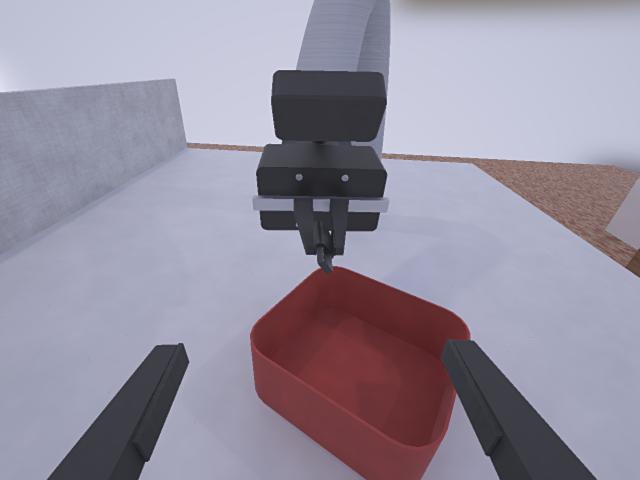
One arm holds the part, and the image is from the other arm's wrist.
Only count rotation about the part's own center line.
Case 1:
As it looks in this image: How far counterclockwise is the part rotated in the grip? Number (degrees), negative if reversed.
30

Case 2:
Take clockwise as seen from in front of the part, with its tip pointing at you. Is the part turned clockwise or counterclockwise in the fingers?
Counterclockwise
